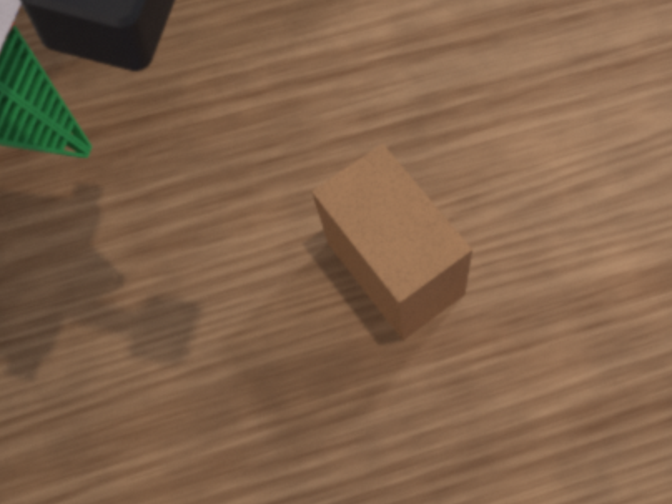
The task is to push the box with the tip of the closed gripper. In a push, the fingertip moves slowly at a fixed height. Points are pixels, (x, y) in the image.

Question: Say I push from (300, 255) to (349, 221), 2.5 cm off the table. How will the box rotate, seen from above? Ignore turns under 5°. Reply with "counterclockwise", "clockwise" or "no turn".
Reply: clockwise
